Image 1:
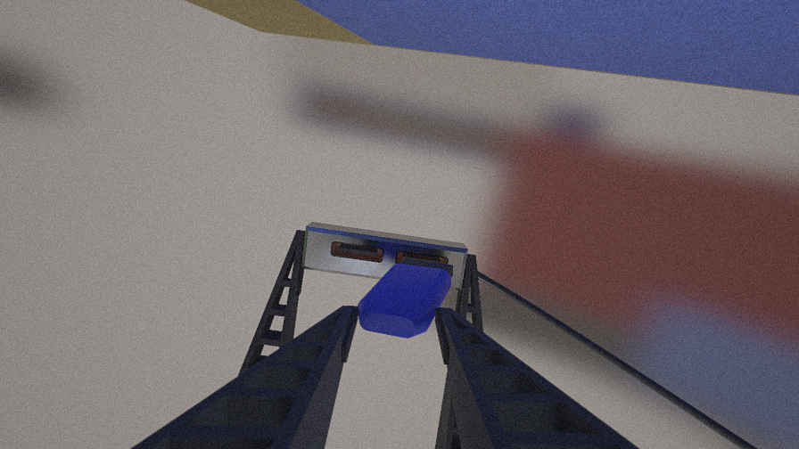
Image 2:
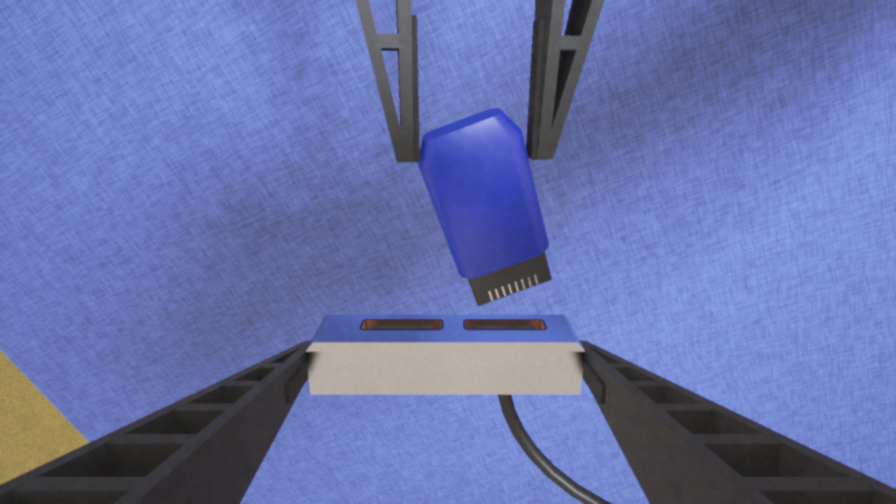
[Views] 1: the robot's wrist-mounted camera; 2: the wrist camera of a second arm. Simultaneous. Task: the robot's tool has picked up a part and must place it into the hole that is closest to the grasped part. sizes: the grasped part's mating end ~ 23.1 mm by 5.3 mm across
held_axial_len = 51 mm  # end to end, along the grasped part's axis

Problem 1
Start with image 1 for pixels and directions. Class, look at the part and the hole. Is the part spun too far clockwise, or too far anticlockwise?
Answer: anticlockwise
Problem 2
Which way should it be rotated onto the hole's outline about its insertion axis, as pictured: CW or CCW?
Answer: CW
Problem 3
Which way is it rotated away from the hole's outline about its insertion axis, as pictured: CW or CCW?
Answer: CCW
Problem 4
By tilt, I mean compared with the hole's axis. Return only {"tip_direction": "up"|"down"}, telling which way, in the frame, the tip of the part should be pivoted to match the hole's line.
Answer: {"tip_direction": "down"}
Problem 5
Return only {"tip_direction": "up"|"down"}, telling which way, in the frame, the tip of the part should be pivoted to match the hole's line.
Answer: {"tip_direction": "down"}
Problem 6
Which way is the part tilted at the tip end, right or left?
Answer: Right
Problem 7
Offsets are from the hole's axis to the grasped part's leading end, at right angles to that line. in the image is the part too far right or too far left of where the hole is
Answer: too far right
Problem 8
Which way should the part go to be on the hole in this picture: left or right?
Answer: left
